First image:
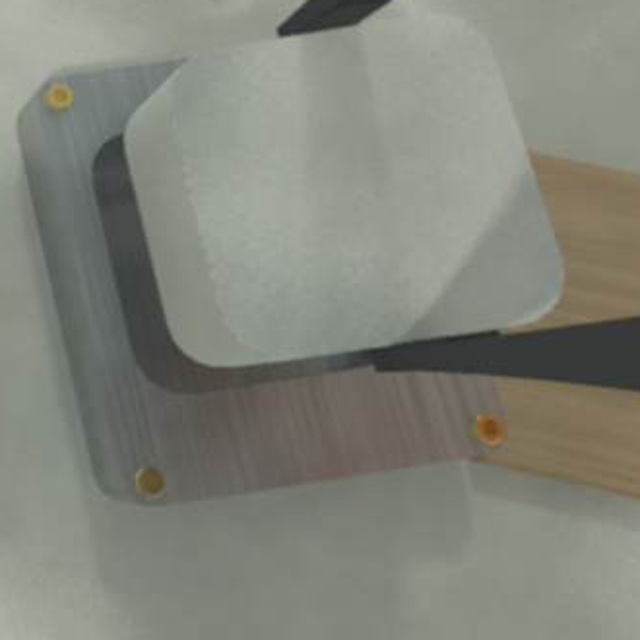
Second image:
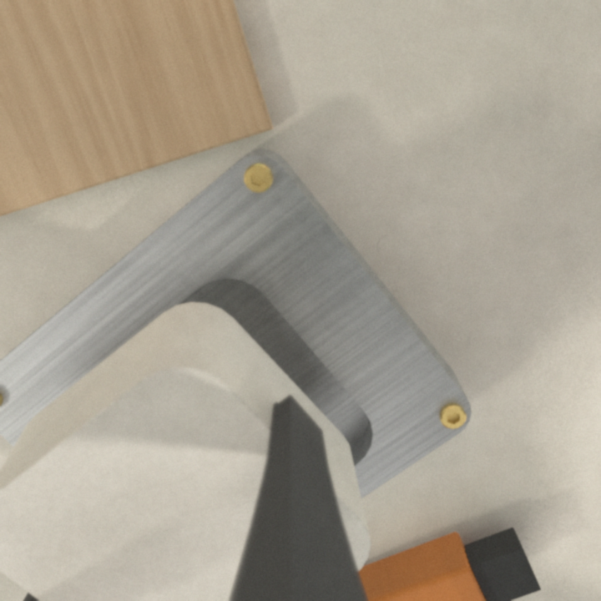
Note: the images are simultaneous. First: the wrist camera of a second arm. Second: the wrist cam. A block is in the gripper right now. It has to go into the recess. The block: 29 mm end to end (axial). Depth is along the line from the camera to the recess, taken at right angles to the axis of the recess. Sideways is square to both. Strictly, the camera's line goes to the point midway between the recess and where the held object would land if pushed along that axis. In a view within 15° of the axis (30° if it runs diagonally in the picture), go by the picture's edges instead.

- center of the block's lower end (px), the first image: (287, 213)
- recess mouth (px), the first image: (242, 246)
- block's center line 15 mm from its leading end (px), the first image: (321, 198)
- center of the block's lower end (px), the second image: (190, 452)
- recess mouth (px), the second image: (221, 424)
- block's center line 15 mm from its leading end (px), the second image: (184, 493)
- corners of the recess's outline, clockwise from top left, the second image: (51, 406), (234, 259), (390, 441), (210, 564)
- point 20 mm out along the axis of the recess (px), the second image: (209, 467)
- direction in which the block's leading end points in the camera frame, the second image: [-0.06, -0.38, 0.92]
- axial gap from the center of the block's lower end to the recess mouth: 14 mm
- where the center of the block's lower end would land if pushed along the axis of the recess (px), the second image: (200, 423)
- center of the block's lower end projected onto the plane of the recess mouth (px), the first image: (253, 227)
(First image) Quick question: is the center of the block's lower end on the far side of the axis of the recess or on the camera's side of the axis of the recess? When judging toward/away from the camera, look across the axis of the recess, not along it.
far side
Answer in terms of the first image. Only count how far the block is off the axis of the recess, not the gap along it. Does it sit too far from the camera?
Yes.
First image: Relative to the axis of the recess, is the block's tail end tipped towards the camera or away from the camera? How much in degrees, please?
6° towards
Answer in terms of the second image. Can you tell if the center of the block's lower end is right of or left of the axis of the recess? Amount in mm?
5 mm left
